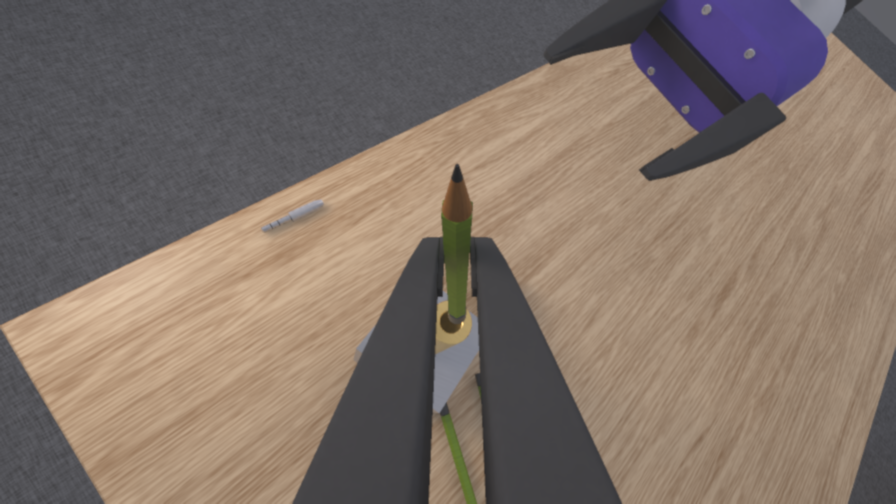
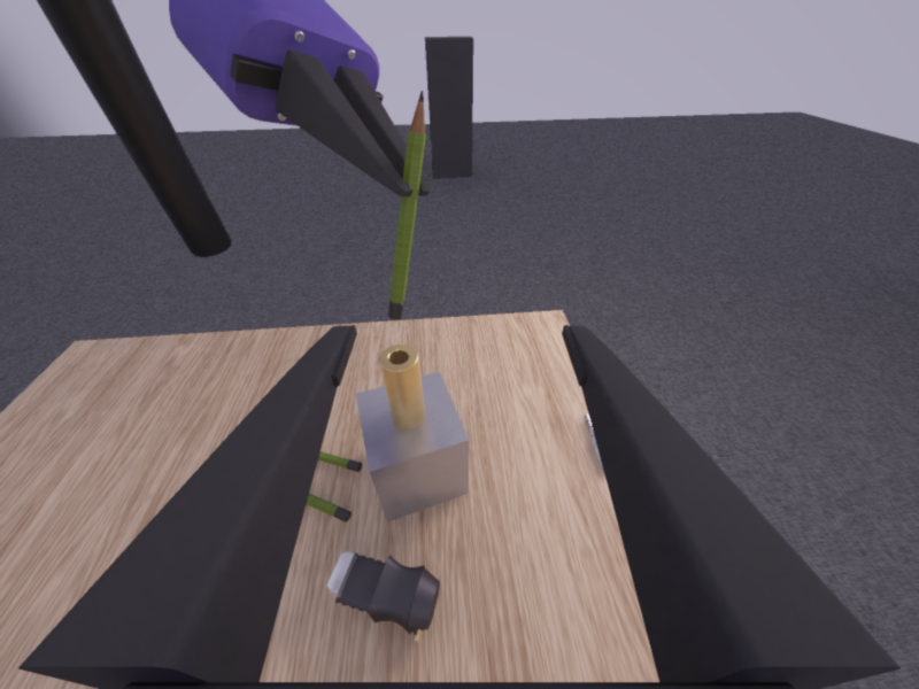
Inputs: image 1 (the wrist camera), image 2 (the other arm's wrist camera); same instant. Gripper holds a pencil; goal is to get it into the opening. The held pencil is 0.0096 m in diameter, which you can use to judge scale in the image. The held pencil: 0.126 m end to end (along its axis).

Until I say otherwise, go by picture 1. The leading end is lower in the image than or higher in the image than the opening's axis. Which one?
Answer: Lower

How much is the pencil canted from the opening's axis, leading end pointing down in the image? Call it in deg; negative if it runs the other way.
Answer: 3

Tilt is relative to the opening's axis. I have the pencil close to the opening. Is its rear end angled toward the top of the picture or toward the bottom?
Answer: Top

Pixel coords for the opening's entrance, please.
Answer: [451, 321]

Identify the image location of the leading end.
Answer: [457, 315]

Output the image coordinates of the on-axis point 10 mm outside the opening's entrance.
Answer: [455, 318]

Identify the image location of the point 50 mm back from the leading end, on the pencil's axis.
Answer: [457, 283]

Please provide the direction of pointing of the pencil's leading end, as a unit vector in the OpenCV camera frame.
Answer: [0.00, 0.43, 0.90]

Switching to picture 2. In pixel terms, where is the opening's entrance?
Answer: [398, 356]

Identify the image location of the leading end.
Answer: [394, 317]

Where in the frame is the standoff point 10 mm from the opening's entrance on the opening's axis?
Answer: [396, 346]

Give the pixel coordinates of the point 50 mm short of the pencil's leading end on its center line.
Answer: [403, 243]

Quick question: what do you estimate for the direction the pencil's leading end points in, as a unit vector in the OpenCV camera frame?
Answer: [-0.19, 0.85, 0.50]

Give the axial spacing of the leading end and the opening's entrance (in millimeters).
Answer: 31 mm

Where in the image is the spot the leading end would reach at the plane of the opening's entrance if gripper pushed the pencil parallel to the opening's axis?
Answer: [400, 351]

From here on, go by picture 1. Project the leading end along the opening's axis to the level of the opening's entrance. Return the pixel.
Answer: [443, 325]

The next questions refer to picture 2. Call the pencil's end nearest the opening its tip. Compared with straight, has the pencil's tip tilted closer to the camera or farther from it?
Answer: Closer to the camera.

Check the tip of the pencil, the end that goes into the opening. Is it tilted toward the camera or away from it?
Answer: Toward the camera
